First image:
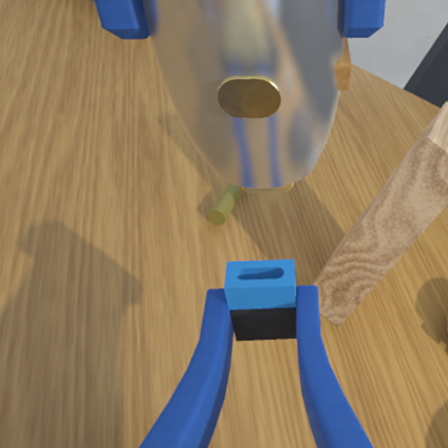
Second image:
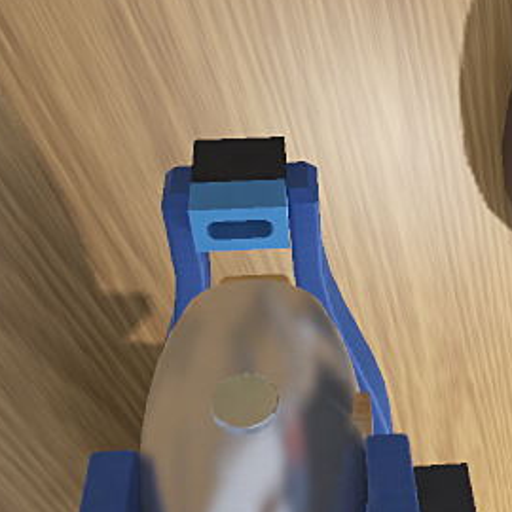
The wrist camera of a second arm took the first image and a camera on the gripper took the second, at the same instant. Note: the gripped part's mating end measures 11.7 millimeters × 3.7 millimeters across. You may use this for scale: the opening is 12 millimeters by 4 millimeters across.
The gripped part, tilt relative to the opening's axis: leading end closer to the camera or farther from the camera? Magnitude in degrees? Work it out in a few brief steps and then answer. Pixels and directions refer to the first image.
Leading end at [267, 186]
30 mm back along its center line: [251, 55]
If it were straight, that would be at [252, 45]
The difference has a component of 8.1 px closer to the camera
At about 2.46 px/mm, that's 8.1 / 2.46 = 3.3 mm
Its rear end leans asin(3.3 / 30) = 6° that way, so its leading end points farther from the camera
So: farther, 6 degrees
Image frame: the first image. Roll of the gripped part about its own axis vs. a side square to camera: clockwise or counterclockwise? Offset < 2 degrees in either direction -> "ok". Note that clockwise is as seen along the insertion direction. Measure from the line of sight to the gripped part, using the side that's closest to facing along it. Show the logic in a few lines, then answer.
Across its leading end, its midline runs from [242, 187] to [291, 186]
Square to the camera, that would run from [242, 189] to [291, 184]
So it's rolled about 5° clockwise
So: clockwise
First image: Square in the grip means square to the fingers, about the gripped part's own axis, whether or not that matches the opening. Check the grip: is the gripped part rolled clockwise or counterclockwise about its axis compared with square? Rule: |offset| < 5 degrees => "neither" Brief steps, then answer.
Across its leading end, its midline runs from [242, 187] to [291, 186]
Square in the fingers, that would run from [242, 187] to [291, 186]
So it's rolled about 0°
So: neither
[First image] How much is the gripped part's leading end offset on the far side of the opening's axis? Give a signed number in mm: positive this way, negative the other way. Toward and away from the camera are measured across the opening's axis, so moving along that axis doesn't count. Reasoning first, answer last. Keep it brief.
The first image: leading end at [267, 186], opening at [260, 273]
The second image: leading end at [255, 282], opening at [240, 229]
Let g be the gap along the axis, d the offset away from the first image's camera, and s the offset to the right in the first image
s ≈ 4.1 mm
In the first image it looks 18.9 mm out along the axis: 0.69 g + 0.72 d - 0.02 s = 18.9
In the second image it looks 8.1 mm out along the axis: 0.61 g - 0.77 d - 0.19 s = 8.1
Solving: g = 21.6 mm, d = 5.6 mm
So: 5.6
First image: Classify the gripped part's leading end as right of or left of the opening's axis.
right
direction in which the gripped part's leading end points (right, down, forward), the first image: [-0.02, 0.57, 0.82]
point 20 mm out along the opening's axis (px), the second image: [237, 305]
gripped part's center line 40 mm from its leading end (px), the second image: [255, 500]
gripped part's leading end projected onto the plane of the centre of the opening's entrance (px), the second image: [256, 200]
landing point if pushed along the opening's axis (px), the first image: [274, 255]
